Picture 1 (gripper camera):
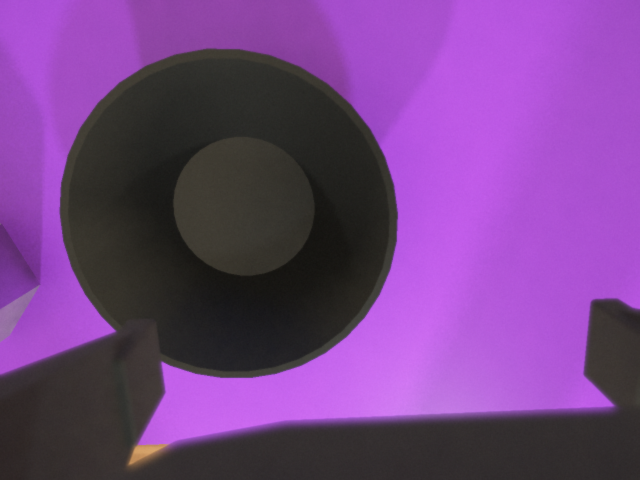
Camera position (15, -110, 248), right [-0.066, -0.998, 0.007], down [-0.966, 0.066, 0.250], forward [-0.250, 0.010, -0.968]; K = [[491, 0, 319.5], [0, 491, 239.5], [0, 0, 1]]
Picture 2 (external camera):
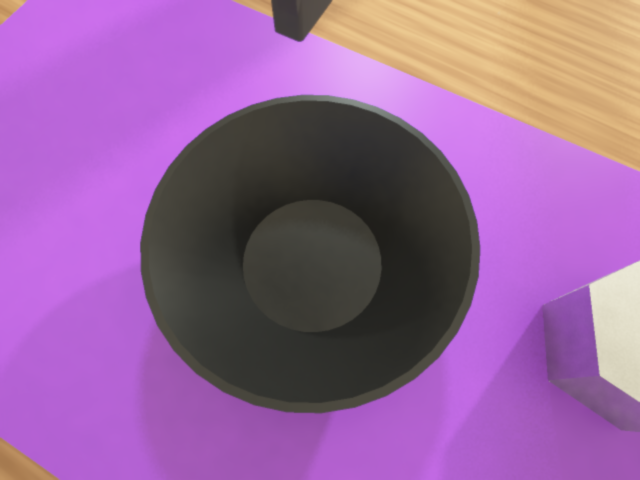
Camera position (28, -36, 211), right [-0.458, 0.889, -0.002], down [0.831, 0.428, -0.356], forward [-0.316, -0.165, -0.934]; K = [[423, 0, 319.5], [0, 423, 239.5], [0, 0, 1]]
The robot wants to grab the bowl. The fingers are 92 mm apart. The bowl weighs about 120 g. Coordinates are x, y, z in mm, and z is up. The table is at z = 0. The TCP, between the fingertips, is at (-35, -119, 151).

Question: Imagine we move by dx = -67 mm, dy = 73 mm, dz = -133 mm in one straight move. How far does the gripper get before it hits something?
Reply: About 132 mm

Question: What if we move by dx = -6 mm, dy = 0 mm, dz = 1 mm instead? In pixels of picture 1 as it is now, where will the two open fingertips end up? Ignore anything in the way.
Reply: (164, 386) and (587, 368)

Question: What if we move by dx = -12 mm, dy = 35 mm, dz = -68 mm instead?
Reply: (125, 302) and (383, 291)
